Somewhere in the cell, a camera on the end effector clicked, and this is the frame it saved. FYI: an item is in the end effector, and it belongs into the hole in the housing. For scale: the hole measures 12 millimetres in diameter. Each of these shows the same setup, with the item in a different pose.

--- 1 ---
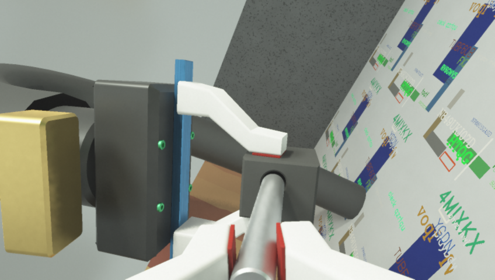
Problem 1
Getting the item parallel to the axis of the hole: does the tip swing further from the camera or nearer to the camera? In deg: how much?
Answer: further, 0.1 degrees
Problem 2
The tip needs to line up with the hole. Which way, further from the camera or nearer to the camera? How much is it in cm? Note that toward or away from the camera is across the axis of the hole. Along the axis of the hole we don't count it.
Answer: nearer, 0.01 cm
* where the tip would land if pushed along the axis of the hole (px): (273, 183)
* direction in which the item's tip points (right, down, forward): [0.13, -0.17, 0.98]
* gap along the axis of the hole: 0.20 cm

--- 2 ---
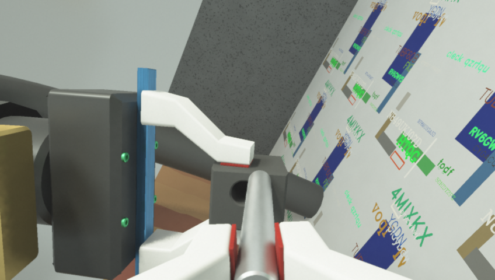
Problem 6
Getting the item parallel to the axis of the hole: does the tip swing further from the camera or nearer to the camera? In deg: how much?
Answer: further, 1.7 degrees
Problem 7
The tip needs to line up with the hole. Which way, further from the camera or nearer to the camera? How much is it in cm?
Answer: further, 0.63 cm
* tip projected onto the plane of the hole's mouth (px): (259, 180)
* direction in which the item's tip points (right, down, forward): [0.04, -0.20, 0.98]
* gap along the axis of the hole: 0.04 cm

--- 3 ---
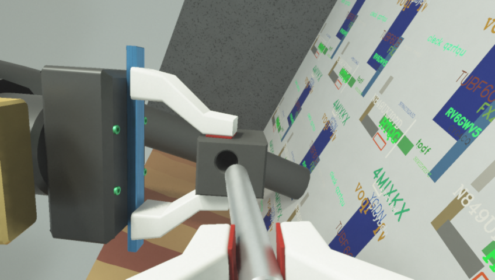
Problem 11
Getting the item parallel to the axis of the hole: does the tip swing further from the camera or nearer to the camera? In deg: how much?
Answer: further, 2.0 degrees
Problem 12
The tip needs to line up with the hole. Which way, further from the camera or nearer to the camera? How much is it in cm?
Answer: nearer, 0.10 cm
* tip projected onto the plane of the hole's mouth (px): (236, 164)
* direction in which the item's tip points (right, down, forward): [-0.11, -0.25, 0.96]
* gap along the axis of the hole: 1.76 cm

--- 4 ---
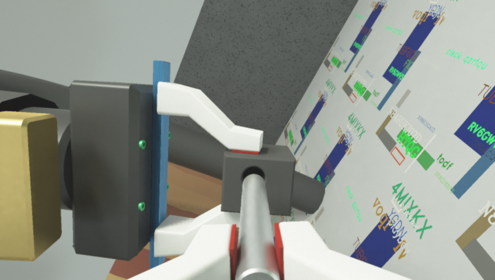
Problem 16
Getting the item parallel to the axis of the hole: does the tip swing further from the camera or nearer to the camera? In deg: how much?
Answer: 0.0 degrees
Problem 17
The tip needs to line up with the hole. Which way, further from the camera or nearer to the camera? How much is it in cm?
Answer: 0.00 cm
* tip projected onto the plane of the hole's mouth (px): (253, 178)
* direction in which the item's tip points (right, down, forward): [0.01, -0.17, 0.99]
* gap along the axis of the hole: 1.15 cm

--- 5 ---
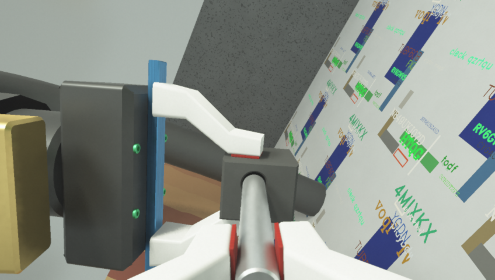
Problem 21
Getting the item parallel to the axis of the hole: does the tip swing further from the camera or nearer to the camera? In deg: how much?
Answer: nearer, 0.1 degrees
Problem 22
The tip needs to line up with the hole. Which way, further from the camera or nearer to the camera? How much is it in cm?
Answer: further, 0.01 cm
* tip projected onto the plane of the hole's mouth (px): (253, 184)
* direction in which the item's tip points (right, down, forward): [0.01, -0.17, 0.99]
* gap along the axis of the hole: 0.21 cm

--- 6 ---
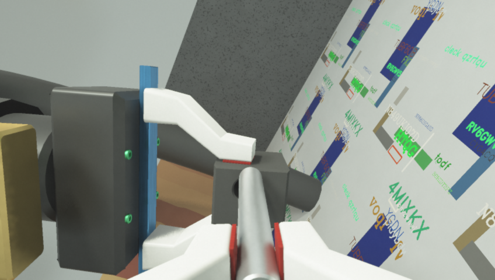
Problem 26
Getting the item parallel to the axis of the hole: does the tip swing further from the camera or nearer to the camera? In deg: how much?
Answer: further, 2.1 degrees
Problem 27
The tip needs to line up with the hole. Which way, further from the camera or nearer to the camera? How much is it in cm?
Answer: further, 0.73 cm
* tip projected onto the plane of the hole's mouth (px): (250, 175)
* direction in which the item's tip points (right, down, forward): [-0.02, -0.23, 0.97]
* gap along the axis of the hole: 0.30 cm

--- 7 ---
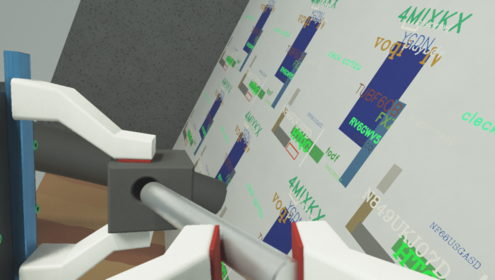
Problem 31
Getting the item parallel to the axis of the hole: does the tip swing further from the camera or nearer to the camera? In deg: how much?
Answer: nearer, 0.1 degrees
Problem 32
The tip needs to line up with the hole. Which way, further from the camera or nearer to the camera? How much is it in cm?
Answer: nearer, 0.07 cm
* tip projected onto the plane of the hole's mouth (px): (151, 191)
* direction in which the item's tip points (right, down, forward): [-0.62, -0.14, 0.77]
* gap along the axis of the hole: 0.25 cm

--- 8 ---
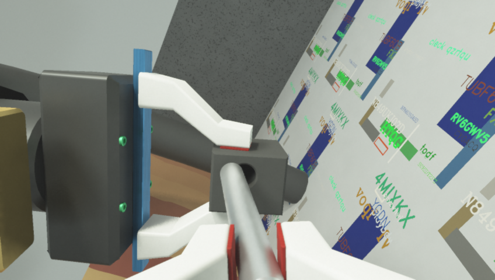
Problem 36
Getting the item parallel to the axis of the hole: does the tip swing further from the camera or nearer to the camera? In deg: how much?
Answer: further, 3.7 degrees
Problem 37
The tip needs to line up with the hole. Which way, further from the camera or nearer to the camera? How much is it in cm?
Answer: further, 0.29 cm
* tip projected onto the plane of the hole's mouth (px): (231, 171)
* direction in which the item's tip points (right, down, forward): [-0.14, -0.26, 0.95]
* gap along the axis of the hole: 0.27 cm
